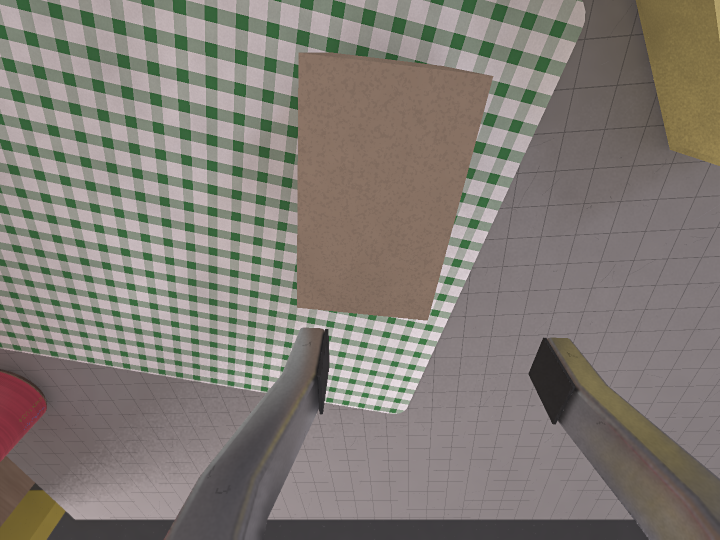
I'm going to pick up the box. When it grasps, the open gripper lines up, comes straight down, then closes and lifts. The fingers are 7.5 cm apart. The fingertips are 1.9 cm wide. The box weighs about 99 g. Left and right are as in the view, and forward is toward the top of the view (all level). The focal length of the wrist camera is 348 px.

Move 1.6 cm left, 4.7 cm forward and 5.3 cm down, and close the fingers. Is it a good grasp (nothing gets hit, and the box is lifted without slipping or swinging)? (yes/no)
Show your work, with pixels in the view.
Open fingertips: (299, 176) and (477, 182)
Their height above the table: 4.9 cm
Way in: clear.
The fingers overlap it by 3.4 cm from their tips.
Width at the pads: 5.5 cm
Once gripped, the pads press on it head-on.
Weight: about 99 g
Center of mass: (375, 177), 0.2 cm horizontally from the middle of where it's gripped
The pads can hold that.
Answer: yes
